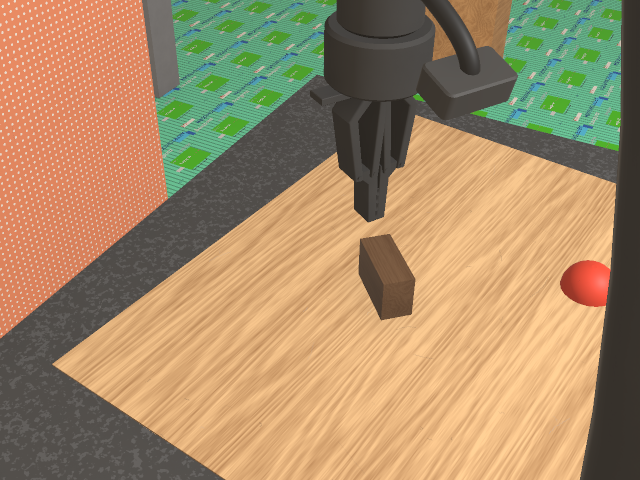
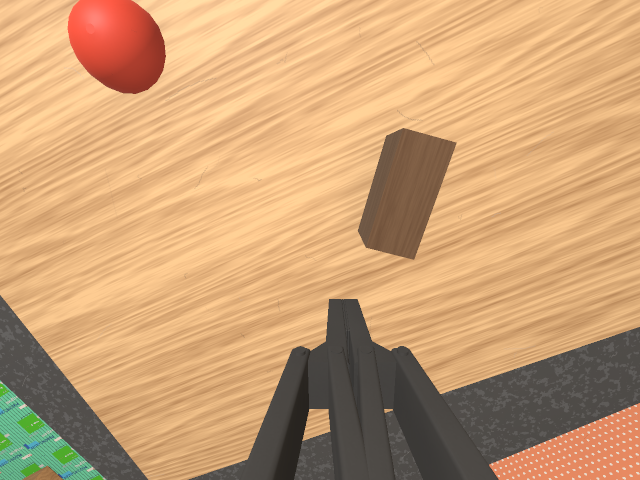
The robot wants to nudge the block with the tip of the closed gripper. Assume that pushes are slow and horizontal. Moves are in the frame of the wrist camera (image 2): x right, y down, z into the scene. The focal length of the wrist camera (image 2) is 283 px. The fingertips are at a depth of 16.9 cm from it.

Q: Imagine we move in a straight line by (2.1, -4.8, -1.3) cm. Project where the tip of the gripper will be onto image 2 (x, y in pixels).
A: (382, 235)

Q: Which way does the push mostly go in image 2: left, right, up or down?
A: up

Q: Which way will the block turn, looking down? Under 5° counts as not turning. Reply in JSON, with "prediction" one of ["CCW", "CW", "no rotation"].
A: {"prediction": "no rotation"}

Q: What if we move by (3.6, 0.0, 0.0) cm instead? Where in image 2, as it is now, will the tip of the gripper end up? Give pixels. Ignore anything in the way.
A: (402, 316)

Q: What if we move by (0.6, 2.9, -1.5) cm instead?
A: (356, 377)

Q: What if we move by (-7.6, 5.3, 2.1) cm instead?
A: (227, 387)

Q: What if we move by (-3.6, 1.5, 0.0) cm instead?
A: (282, 341)
